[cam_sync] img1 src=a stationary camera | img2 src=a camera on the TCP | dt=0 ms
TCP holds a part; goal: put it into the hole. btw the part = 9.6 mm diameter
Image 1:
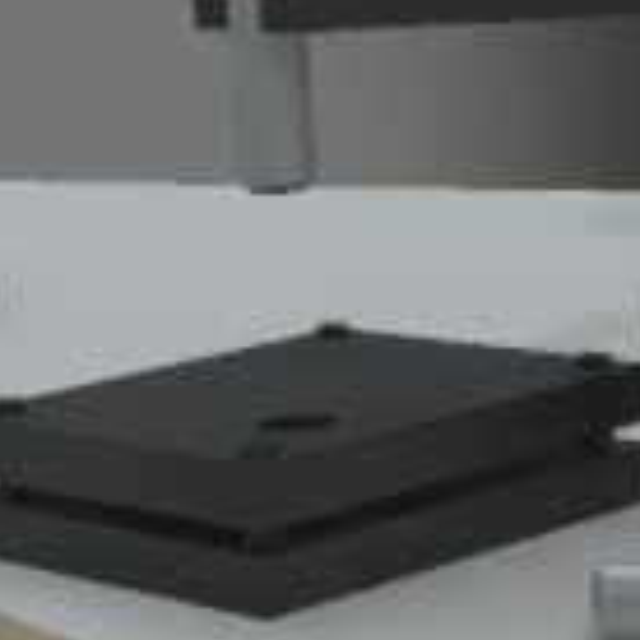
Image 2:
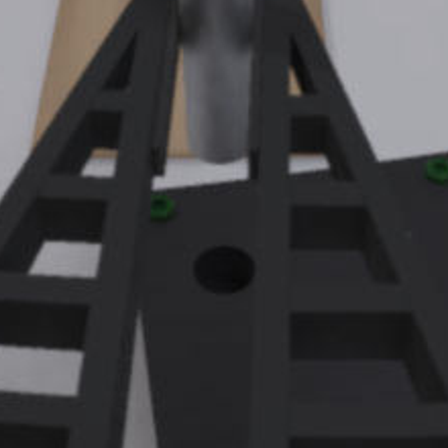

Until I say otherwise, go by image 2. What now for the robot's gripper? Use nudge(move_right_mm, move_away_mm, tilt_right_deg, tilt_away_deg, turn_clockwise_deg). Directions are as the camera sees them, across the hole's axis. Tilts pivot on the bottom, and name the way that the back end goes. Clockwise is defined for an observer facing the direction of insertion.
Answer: nudge(0.0, -0.3, 0, 0, 0)
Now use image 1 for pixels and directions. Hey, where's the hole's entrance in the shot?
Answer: x=297, y=422
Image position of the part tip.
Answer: x=278, y=190
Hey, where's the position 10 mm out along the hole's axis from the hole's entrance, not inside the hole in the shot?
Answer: x=291, y=344
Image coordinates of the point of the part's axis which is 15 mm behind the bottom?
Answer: x=270, y=69
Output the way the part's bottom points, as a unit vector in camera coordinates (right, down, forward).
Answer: [0.06, 0.98, 0.17]
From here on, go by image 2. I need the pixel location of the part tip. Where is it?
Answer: x=220, y=146
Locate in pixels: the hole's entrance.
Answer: x=224, y=269
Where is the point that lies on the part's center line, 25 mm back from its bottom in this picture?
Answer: x=216, y=13
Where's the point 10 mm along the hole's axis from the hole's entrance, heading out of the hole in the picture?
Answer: x=223, y=231
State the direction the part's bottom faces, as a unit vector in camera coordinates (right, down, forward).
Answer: [0.00, 0.80, 0.60]
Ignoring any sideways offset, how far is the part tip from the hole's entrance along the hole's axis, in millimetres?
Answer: 29.4 mm
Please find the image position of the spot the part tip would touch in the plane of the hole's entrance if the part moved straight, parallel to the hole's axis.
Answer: x=224, y=268
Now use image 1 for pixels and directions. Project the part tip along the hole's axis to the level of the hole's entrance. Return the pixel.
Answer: x=295, y=423
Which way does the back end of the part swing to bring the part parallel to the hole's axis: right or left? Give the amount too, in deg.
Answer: 0°
